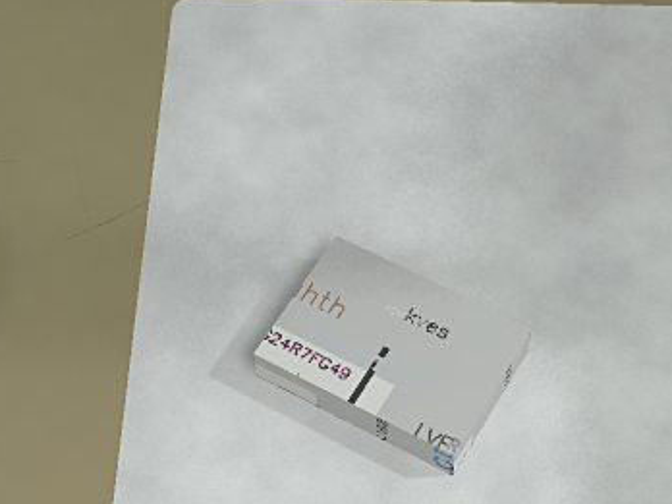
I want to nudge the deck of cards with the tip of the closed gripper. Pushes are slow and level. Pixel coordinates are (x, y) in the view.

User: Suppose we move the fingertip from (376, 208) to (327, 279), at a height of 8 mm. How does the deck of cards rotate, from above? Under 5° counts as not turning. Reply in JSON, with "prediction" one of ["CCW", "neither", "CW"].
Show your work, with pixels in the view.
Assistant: In the view, it goes mostly down.
The center of mass is at (393, 352).
The push's line passes left of the center of mass.
Pushing down, left of the center of mass, turns it counterclockwise.
Answer: {"prediction": "CCW"}
